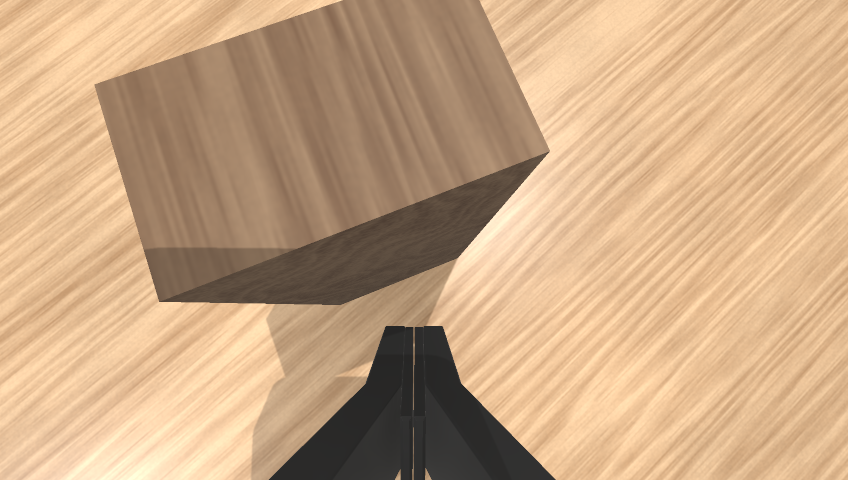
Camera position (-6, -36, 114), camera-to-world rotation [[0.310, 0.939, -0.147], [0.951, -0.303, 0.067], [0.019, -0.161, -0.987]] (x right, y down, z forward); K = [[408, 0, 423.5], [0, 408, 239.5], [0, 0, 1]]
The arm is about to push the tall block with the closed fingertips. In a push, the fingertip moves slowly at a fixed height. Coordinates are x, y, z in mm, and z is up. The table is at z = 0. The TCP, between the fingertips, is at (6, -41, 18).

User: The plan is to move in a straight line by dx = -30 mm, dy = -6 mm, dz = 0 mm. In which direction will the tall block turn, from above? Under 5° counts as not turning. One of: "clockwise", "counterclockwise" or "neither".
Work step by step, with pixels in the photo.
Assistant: The push goes from (414, 362) to (352, 246).
In the photo, it goes mostly up.
The center of mass is at (371, 216). Projected to the push's height, it's at (381, 236).
The push's line passes left of the center of mass.
Pushing up, left of the center of mass, turns it clockwise.
Answer: clockwise

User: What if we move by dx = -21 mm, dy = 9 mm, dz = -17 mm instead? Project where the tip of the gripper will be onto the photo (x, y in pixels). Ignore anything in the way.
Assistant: (423, 266)

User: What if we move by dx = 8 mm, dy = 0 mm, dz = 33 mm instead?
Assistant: (430, 448)

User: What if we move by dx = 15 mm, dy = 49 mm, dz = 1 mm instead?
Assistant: (639, 358)
